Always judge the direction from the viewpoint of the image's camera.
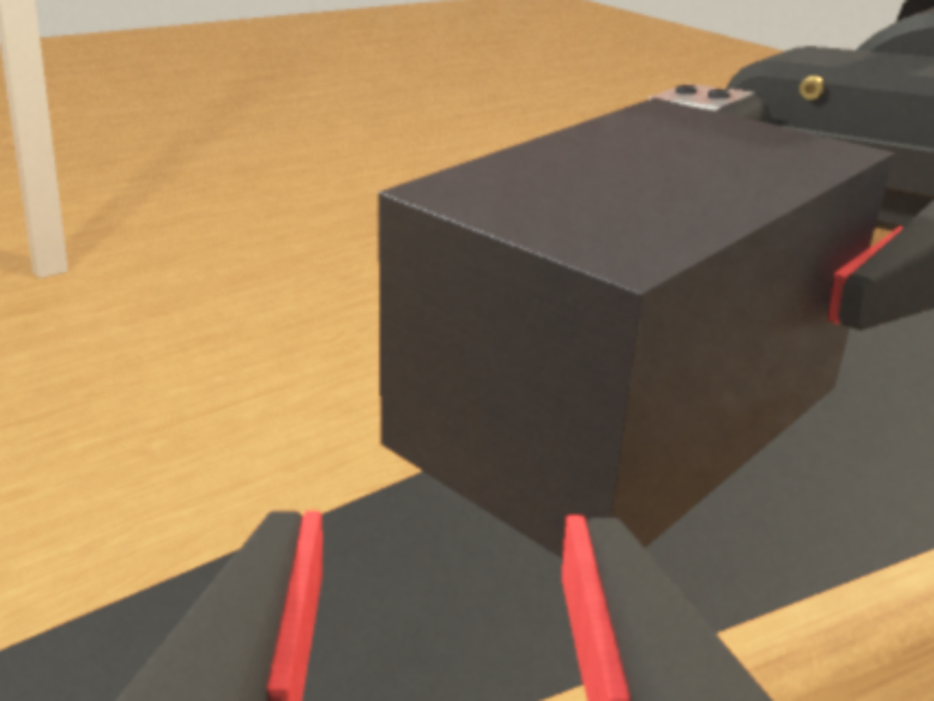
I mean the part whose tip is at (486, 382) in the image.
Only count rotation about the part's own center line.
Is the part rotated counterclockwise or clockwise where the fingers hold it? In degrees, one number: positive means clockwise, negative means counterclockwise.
4
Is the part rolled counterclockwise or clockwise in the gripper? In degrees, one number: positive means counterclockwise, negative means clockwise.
-4
